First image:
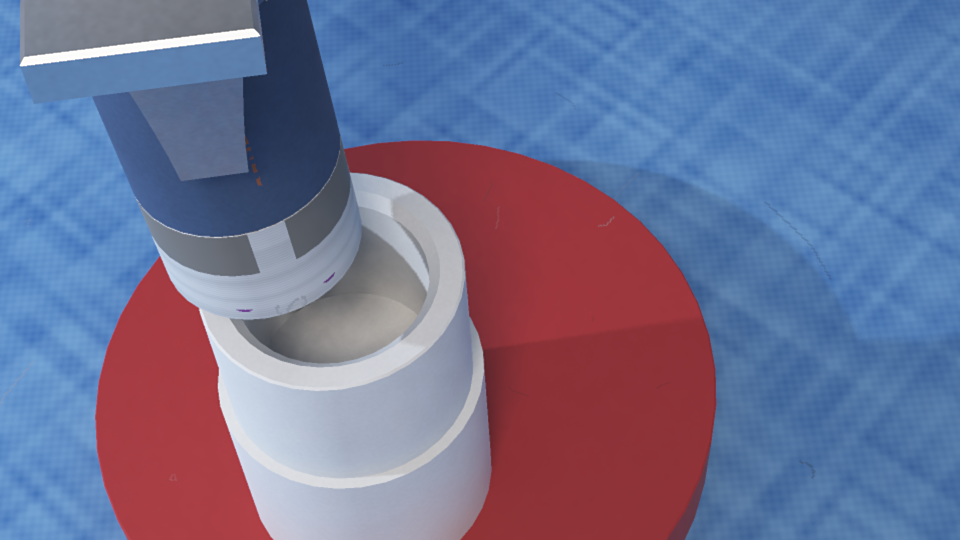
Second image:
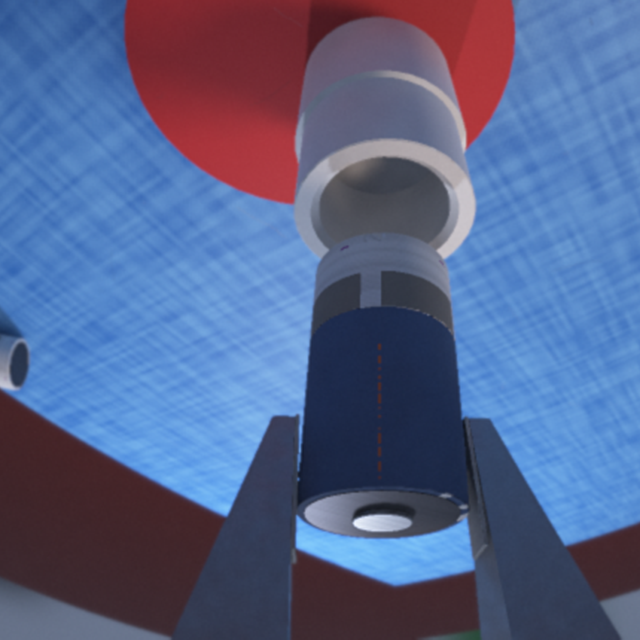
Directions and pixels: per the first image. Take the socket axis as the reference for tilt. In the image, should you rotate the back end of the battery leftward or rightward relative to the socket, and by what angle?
Rightward, 3°
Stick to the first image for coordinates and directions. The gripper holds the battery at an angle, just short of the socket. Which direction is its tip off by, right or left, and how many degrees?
Right, 3 degrees
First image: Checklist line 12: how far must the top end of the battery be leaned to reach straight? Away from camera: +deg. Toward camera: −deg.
-2°
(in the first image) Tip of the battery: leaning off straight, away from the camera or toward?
Toward
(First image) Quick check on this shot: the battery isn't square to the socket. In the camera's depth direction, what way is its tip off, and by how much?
Toward the camera, 2°
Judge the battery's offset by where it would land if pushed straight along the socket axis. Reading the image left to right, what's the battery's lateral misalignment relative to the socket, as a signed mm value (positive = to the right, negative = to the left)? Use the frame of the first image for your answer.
-9.6 mm
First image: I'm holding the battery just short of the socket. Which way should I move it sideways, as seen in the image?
Right.
